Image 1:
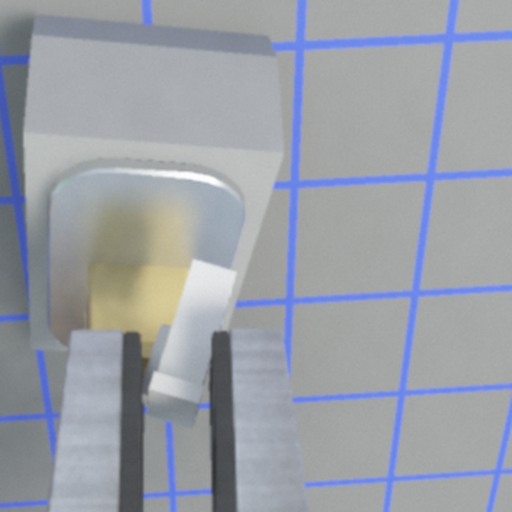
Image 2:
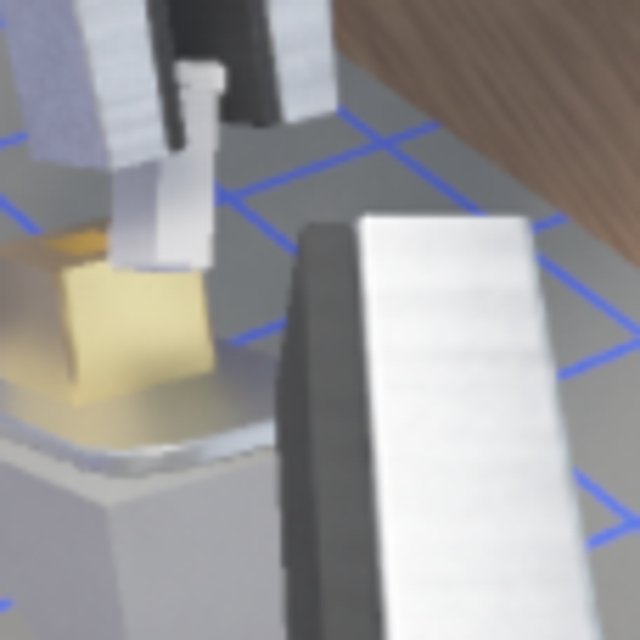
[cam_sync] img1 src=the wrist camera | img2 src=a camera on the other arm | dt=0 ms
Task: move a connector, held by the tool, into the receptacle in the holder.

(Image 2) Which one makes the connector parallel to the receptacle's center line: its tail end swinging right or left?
Left
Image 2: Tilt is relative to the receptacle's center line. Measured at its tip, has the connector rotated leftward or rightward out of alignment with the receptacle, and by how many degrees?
Leftward, 11°
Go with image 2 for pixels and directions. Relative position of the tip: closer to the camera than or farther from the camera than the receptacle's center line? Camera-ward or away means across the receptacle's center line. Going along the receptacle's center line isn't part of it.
Closer
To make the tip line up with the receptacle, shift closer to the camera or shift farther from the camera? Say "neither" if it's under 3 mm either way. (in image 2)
Farther
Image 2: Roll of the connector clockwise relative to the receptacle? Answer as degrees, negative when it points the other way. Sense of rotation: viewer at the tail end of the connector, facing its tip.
-2
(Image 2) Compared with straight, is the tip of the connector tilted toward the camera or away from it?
The tip is tilted 15° toward the camera.
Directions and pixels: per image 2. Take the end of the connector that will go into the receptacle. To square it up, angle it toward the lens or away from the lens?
Away from the lens
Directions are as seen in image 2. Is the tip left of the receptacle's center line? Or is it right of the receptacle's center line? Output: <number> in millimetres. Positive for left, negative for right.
-5.8
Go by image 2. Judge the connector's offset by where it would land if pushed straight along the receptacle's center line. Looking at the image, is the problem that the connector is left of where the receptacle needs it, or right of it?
It's right of it.
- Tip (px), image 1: [212, 278]
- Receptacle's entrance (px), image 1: [133, 371]
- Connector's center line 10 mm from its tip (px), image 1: [188, 356]
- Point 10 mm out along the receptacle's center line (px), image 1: [132, 435]
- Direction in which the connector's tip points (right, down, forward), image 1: [0.28, -0.90, 0.34]
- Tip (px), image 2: [159, 270]
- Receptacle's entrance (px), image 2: [86, 243]
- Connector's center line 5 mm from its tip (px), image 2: [161, 209]
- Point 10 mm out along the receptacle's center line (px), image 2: [69, 135]
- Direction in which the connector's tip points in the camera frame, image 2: [-0.03, 1.00, -0.02]
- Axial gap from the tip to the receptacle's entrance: 2.8 mm
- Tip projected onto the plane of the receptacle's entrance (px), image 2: [164, 304]
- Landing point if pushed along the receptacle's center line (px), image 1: [211, 258]
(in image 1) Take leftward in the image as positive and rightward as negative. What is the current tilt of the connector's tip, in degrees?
-17°
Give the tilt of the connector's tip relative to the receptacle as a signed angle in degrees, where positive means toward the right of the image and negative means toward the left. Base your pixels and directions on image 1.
+17°
